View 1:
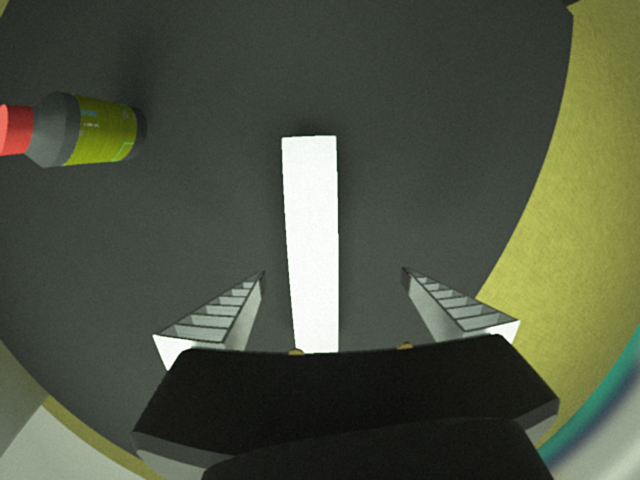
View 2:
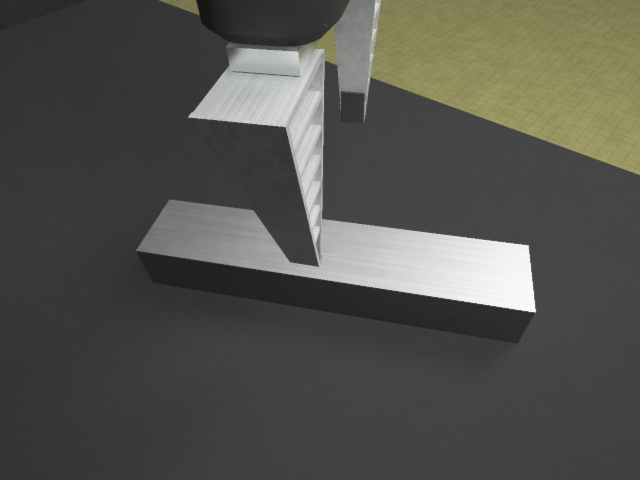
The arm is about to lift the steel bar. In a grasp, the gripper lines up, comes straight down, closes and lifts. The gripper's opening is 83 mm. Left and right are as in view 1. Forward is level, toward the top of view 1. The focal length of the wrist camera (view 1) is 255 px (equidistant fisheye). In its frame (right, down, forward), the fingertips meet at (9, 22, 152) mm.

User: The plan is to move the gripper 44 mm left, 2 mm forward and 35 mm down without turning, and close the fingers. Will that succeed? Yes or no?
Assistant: No

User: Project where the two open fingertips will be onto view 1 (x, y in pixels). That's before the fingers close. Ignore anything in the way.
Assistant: (219, 255) and (328, 254)

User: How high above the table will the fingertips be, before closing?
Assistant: 17 mm
